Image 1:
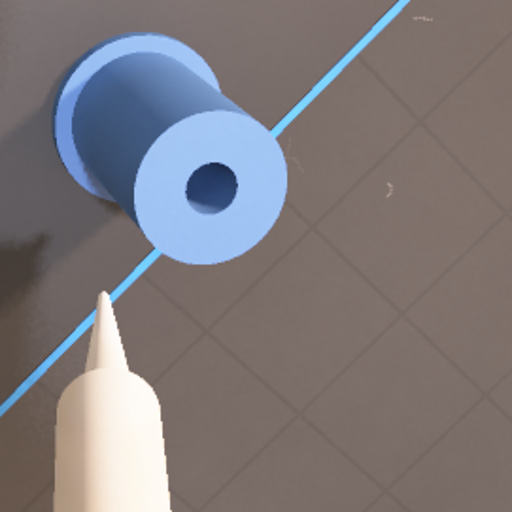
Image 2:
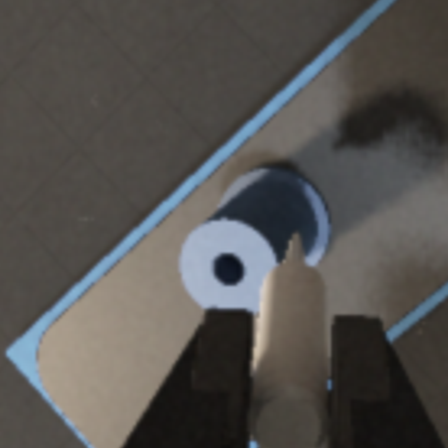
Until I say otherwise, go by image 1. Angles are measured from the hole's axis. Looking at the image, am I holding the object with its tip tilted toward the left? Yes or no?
No
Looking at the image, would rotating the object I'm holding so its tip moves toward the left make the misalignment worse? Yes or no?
No
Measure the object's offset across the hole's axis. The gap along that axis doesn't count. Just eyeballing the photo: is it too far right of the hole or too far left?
It's too far left.
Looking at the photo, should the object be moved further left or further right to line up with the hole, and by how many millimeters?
Further right, 13.4 mm
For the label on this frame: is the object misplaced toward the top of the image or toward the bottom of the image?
Bottom
